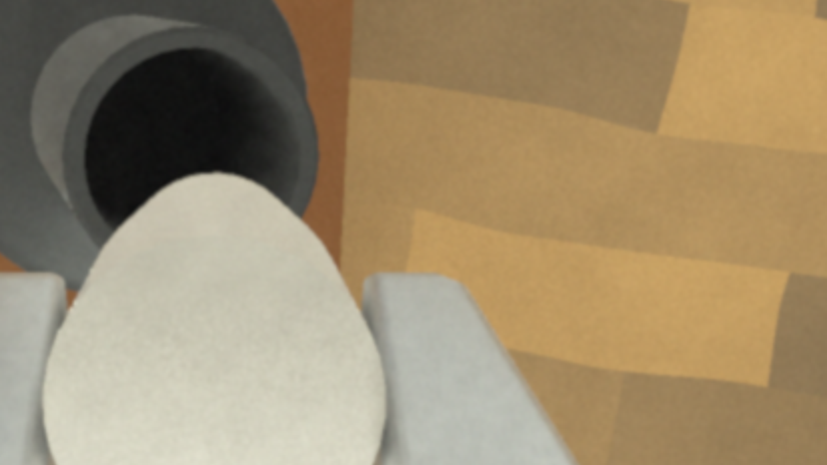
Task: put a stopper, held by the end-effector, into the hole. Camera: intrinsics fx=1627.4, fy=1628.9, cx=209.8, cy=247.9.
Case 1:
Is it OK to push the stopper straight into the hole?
No. Tilt the stopper's tail end 10.0° to the right, pivoting on its leading end. Move the stopper 5.4 mm toward the top of the picture. Then push it straight in.
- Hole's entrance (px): (193, 157)
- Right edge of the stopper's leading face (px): (303, 262)
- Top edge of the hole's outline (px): (193, 47)
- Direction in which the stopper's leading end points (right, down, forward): [0.00, -0.18, 0.98]
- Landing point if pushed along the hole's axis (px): (189, 237)
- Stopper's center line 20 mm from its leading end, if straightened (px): (283, 329)
